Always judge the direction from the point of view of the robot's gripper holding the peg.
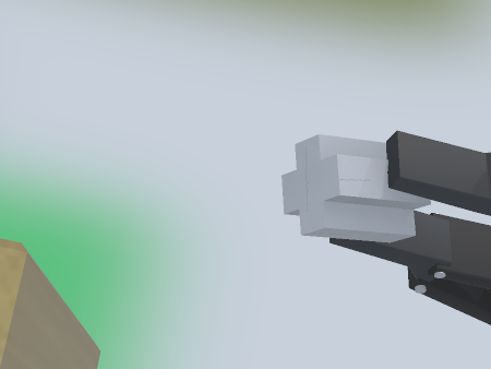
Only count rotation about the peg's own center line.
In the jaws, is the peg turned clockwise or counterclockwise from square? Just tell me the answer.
counterclockwise
